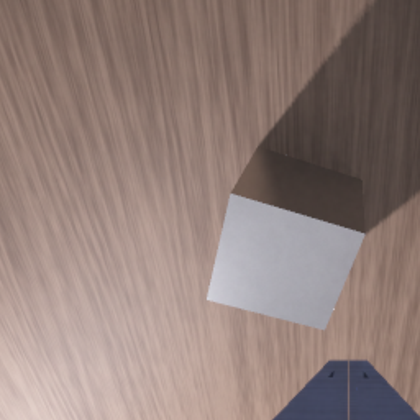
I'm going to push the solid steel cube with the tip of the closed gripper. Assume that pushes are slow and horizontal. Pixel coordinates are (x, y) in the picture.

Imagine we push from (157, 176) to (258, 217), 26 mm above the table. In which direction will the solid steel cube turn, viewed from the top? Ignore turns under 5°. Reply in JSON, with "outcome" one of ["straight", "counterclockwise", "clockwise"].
{"outcome": "straight"}
